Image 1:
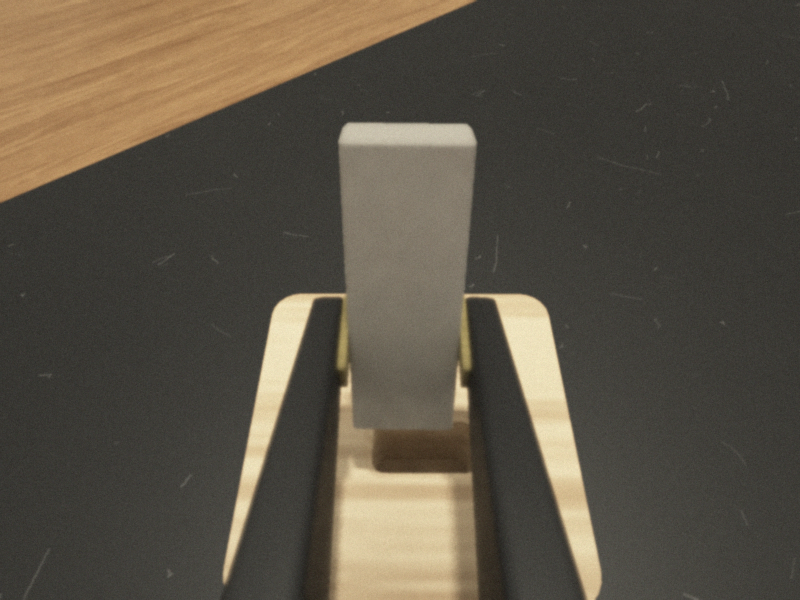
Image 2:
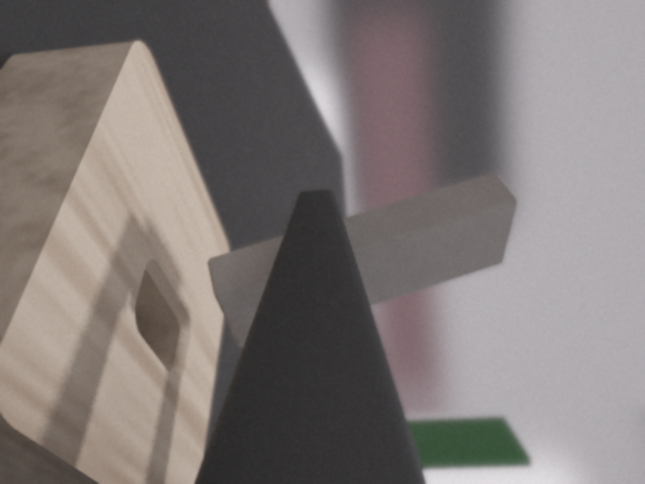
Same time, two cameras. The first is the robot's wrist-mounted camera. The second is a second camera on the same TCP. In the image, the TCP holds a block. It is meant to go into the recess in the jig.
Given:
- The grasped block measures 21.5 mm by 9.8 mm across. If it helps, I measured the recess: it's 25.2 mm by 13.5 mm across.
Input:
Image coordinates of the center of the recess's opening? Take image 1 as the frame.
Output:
(424, 443)
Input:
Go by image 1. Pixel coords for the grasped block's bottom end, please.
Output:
(402, 415)
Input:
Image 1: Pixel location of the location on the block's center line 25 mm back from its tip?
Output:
(404, 323)
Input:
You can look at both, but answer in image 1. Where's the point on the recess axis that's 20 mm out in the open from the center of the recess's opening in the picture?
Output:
(426, 401)
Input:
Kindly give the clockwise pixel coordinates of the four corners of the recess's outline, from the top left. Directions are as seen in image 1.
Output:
(373, 417), (474, 417), (478, 470), (370, 469)
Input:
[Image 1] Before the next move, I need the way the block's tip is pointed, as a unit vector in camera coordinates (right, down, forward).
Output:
[-0.01, 0.84, 0.55]
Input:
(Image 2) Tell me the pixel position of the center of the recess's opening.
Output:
(166, 322)
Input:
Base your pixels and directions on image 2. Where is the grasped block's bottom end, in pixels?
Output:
(223, 305)
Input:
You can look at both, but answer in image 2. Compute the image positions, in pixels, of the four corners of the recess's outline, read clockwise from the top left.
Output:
(151, 262), (189, 324), (179, 376), (136, 318)
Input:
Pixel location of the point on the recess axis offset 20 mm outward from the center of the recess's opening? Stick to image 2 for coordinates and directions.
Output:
(256, 316)
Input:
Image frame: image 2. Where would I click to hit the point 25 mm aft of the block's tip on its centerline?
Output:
(337, 270)
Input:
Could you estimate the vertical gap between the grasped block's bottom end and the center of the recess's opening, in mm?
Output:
14
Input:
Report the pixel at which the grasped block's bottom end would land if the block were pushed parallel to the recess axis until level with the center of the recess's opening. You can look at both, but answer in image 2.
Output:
(157, 309)
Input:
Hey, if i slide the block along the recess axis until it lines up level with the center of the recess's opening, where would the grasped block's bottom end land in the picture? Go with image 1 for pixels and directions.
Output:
(402, 443)
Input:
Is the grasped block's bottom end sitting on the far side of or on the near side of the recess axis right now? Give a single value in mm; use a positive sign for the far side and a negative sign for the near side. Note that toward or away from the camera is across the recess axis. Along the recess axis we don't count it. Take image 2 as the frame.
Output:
-4
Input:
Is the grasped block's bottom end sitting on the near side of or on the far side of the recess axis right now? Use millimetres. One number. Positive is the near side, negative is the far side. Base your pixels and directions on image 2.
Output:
+4
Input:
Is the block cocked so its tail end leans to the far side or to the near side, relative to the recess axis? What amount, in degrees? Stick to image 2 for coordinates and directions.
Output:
10 degrees to the far side
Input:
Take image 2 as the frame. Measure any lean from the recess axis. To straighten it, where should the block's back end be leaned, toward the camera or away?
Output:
It should be leaned toward the camera.
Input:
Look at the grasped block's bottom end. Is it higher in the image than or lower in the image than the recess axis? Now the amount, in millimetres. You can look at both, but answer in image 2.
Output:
3 mm higher
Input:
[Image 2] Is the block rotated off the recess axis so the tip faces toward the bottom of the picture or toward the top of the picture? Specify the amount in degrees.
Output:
14 degrees down
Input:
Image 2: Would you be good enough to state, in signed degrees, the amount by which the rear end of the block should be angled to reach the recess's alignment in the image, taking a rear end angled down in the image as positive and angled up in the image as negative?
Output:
+14°
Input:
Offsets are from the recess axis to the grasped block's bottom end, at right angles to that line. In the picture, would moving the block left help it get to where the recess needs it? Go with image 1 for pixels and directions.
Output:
No
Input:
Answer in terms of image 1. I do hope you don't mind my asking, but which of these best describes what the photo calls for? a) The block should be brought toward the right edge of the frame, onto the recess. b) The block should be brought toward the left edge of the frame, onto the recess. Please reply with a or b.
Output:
a
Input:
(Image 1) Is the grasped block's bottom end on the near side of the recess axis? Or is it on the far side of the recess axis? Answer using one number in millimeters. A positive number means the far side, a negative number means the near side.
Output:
0
